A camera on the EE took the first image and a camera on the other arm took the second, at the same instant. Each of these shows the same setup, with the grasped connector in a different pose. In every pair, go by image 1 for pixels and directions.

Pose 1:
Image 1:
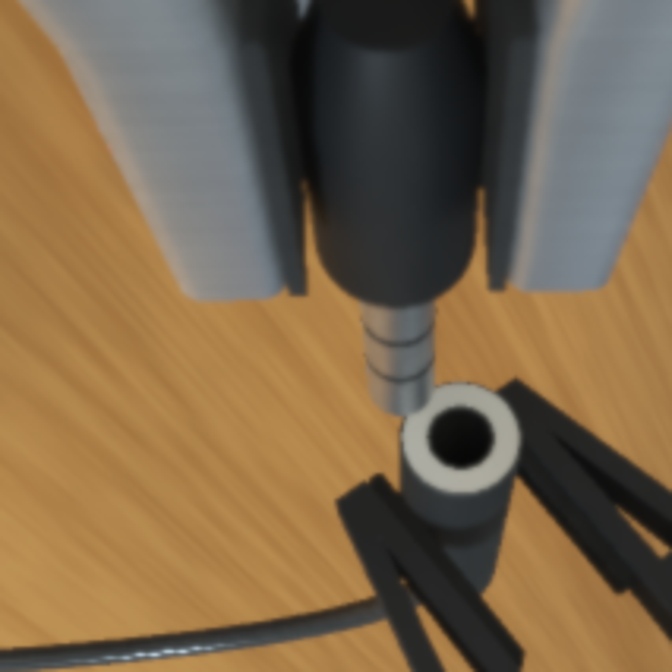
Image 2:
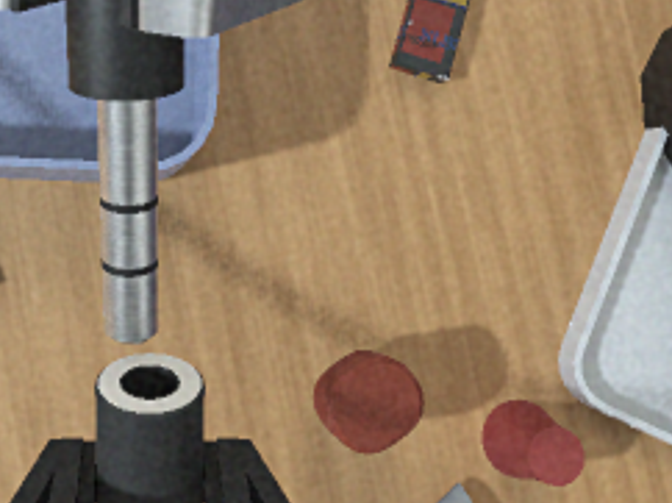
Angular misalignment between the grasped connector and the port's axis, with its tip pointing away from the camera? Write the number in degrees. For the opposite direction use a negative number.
0
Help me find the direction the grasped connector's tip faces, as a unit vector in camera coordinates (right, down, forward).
[-0.04, 0.26, 0.97]

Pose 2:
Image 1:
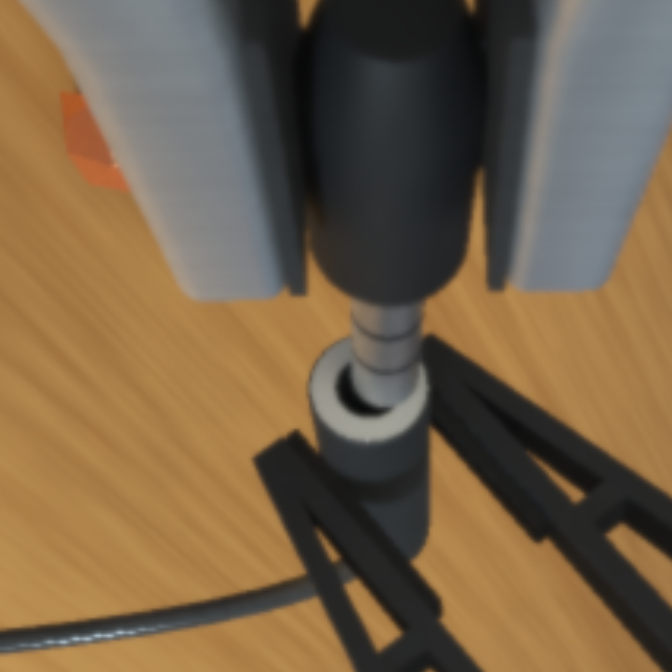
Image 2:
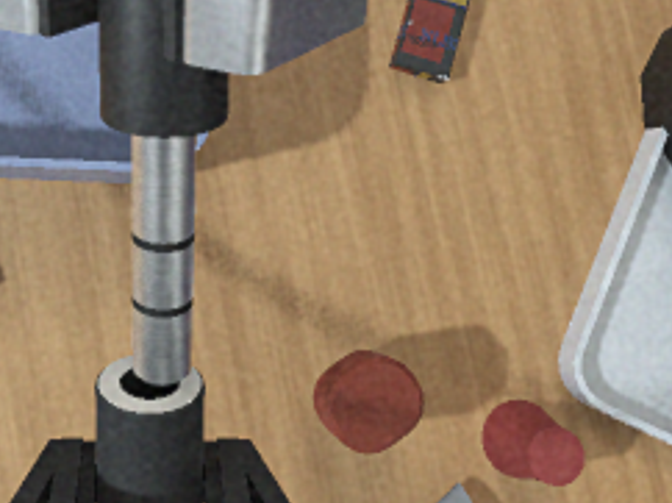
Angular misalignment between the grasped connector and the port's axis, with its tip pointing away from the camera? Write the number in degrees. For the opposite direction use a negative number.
3
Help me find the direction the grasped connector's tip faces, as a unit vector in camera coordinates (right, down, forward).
[-0.08, 0.23, 0.97]

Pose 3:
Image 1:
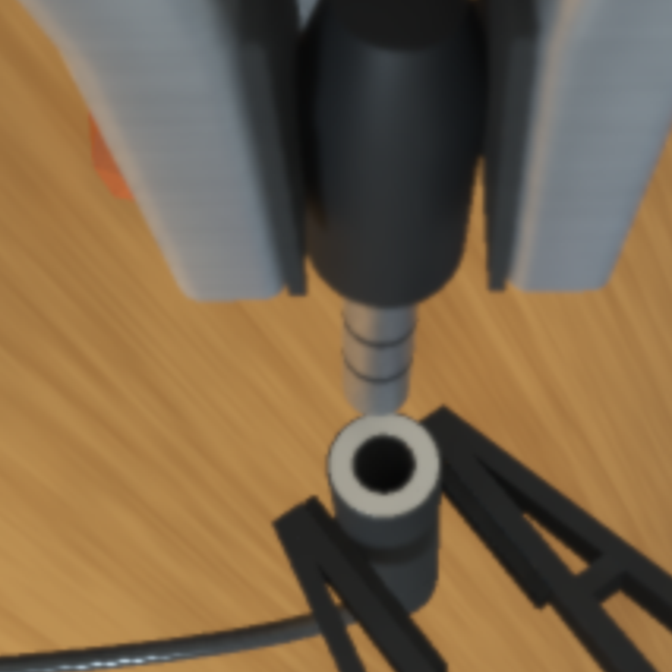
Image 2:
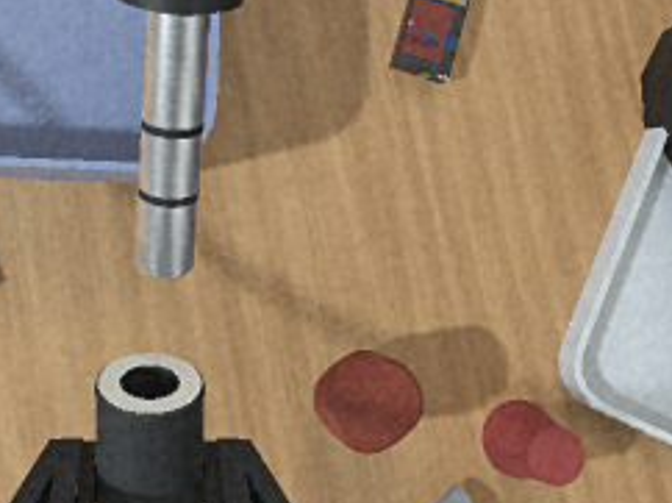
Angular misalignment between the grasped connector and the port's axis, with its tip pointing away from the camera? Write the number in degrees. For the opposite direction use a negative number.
0
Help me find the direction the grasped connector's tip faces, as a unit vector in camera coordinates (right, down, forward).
[-0.10, 0.26, 0.96]

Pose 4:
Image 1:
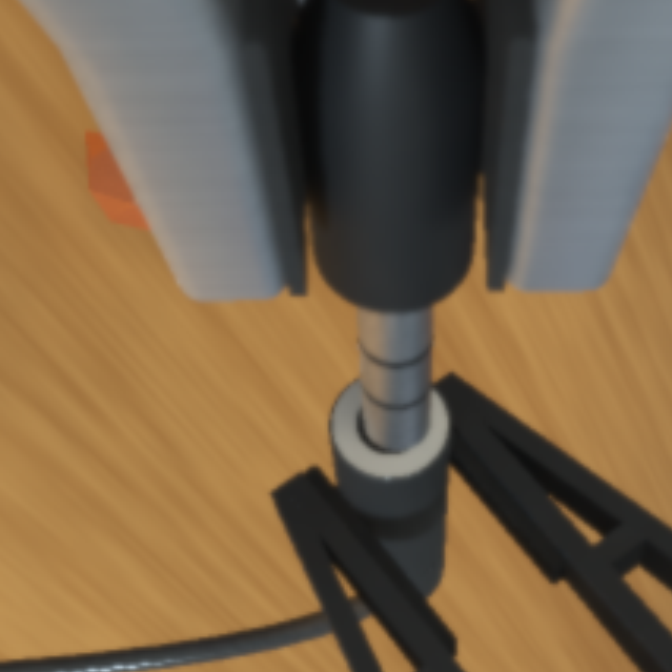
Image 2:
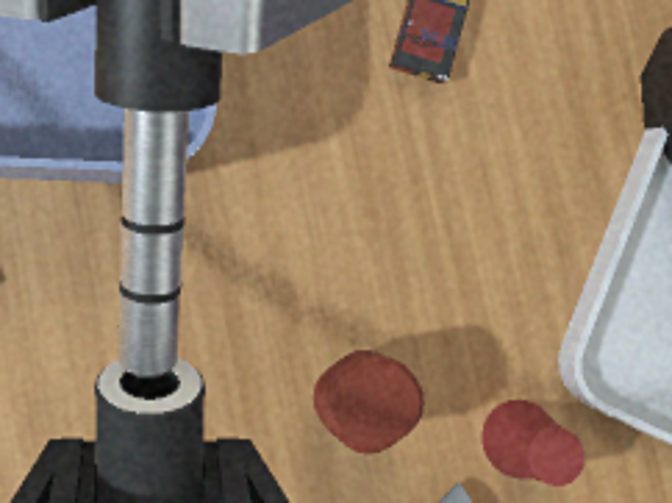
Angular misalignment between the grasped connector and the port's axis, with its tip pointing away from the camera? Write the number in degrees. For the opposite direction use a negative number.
-3
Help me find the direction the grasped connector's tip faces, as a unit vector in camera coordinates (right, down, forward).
[-0.05, 0.35, 0.94]

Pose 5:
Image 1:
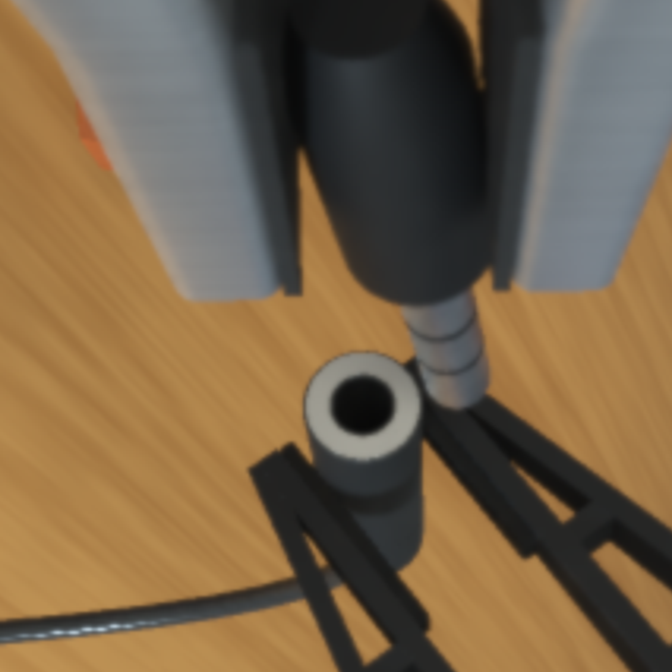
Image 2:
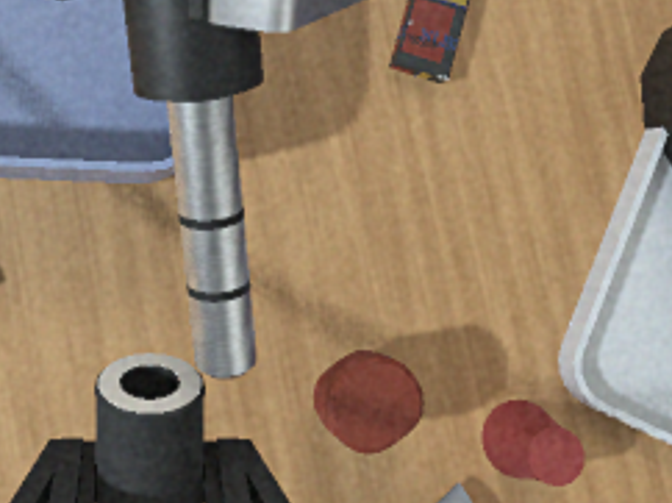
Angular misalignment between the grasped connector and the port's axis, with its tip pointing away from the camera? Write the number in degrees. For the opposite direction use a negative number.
1
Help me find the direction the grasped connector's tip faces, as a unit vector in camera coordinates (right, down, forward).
[0.08, 0.24, 0.97]

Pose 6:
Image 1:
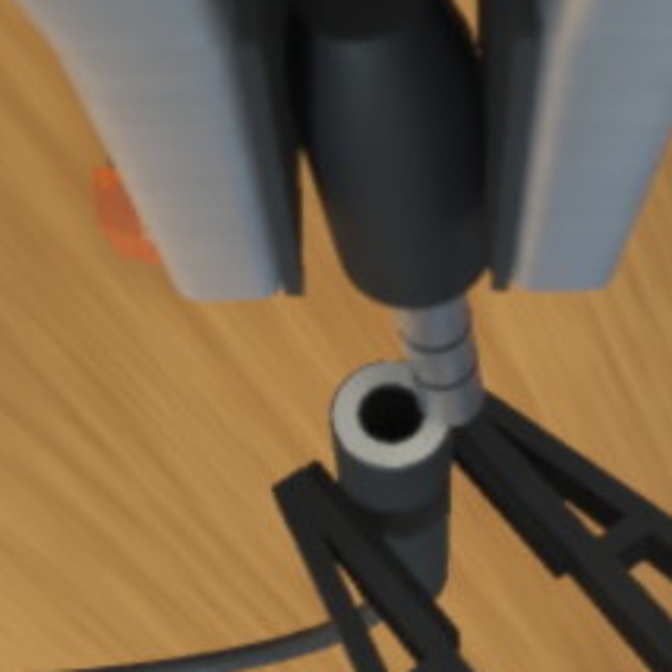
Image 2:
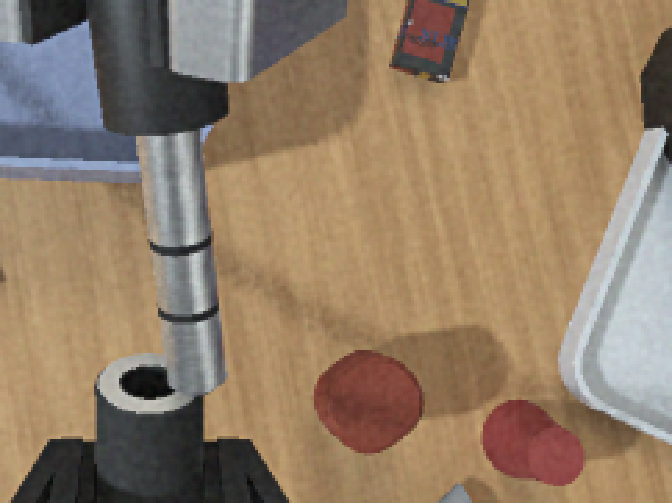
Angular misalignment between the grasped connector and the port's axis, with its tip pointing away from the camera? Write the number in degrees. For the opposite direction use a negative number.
3
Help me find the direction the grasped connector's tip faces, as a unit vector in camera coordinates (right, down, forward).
[0.07, 0.28, 0.96]
